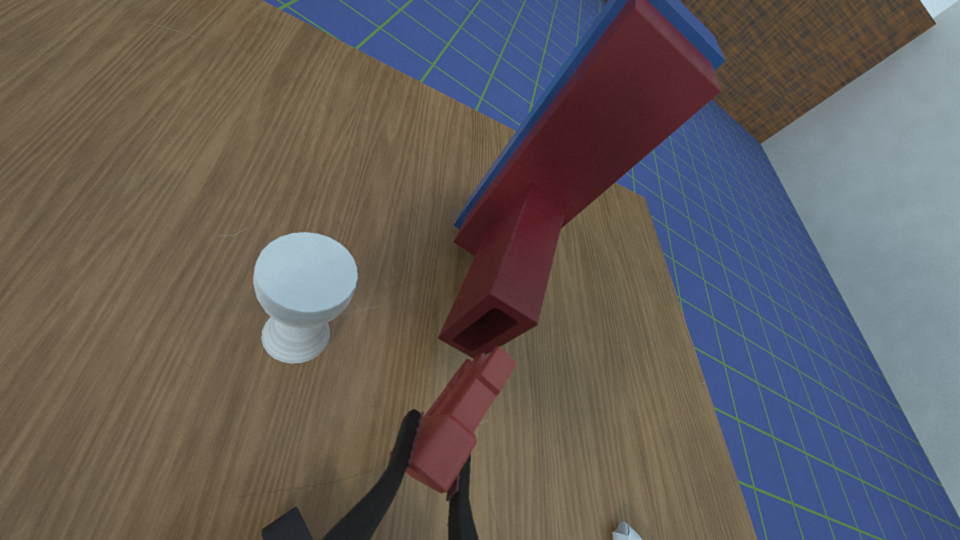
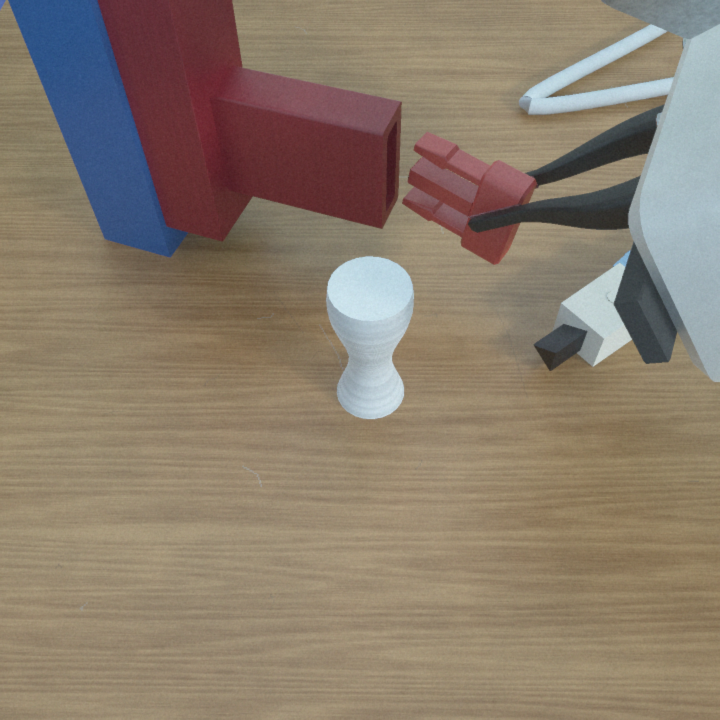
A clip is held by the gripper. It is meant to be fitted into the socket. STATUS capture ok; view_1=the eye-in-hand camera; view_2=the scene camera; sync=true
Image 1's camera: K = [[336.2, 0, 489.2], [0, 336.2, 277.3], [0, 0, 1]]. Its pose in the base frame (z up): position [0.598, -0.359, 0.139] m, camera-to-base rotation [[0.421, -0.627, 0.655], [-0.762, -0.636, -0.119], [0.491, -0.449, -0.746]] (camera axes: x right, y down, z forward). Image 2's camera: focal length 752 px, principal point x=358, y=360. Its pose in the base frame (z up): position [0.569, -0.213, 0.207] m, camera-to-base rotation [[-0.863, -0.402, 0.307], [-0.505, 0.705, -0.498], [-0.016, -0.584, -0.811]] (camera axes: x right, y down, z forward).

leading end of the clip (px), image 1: x=489, y=361
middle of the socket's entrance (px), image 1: x=482, y=332
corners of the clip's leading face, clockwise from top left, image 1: x=465, y=359, x=498, y=345, x=517, y=362, x=481, y=373
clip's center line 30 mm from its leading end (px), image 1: x=431, y=444
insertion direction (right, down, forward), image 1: [0.29, -0.73, 0.63]
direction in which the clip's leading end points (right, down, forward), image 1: [0.53, -0.64, 0.55]
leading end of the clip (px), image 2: x=414, y=169
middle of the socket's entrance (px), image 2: x=391, y=168
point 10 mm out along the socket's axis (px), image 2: x=421, y=175
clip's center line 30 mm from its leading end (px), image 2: x=493, y=212
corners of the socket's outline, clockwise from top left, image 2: x=397, y=118, x=394, y=196, x=385, y=213, x=387, y=136
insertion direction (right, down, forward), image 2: [-0.94, -0.28, 0.22]
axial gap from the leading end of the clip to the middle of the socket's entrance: 5.5 mm
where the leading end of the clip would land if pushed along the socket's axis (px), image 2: x=398, y=165
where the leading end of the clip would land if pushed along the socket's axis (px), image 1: x=493, y=346

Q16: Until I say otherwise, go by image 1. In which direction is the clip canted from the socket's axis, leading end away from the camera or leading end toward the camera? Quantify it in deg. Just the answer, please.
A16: toward, 3°

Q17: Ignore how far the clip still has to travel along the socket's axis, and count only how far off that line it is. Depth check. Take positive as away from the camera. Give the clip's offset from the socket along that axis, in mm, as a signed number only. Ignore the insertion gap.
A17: +6.8

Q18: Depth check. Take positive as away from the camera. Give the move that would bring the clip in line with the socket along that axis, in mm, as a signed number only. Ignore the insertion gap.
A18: -6.8

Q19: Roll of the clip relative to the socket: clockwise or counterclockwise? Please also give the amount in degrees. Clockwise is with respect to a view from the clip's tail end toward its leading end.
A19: 0°

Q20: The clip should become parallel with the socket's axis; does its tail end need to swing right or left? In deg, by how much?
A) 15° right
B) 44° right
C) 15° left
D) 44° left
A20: A

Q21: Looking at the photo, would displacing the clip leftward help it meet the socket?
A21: Yes

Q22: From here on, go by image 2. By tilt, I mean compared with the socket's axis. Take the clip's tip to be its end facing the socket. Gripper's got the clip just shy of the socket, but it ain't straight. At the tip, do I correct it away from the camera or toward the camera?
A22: Toward

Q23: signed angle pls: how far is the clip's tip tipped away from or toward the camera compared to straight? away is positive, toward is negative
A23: +5°
